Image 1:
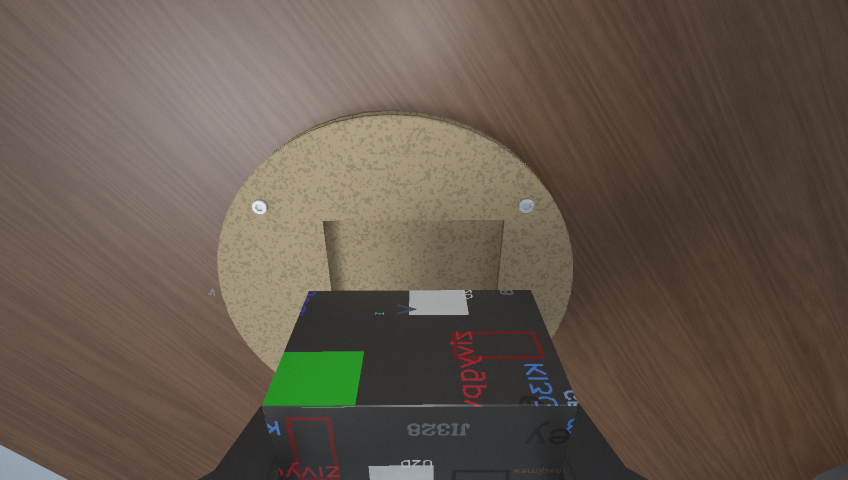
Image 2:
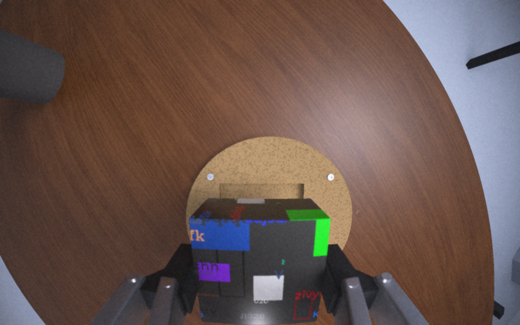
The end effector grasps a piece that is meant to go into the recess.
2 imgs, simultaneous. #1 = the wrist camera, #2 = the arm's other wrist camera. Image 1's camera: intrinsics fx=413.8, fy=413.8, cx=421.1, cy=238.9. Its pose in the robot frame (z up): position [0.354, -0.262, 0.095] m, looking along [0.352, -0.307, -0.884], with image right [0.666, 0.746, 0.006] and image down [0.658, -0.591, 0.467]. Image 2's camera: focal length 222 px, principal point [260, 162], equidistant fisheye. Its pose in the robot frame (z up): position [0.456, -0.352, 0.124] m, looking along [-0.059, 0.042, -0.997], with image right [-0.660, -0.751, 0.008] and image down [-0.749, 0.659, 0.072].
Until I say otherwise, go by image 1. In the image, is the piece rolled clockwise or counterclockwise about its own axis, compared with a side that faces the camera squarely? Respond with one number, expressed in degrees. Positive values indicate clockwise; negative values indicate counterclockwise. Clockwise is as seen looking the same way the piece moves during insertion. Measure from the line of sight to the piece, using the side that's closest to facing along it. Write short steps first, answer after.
Across its leading end, its midline runs from [321, 371] to [518, 370]
Square to the camera, that would run from [321, 371] to [518, 370]
So it's rolled about 0°
Answer: 0
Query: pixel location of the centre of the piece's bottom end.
[420, 371]
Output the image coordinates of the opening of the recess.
[414, 295]
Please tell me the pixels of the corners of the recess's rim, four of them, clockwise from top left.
[322, 220], [504, 220], [490, 356], [339, 357]
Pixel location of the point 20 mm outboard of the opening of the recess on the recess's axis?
[413, 333]
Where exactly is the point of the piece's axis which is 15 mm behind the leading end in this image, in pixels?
[420, 418]
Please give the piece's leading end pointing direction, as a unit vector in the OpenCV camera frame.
[-0.01, -0.47, 0.88]
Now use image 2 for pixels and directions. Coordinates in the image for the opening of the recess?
[261, 224]
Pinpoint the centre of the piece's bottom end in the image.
[259, 245]
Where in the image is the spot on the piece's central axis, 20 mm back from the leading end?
[259, 264]
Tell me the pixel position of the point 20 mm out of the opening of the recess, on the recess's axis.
[262, 235]
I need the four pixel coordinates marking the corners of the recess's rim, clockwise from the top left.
[219, 183], [304, 183], [299, 258], [222, 258]
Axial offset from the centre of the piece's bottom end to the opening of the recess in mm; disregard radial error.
35.0 mm
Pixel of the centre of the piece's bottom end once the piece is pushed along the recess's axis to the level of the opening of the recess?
[258, 224]
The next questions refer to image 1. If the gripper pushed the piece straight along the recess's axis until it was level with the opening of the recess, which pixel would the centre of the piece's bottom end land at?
[419, 295]
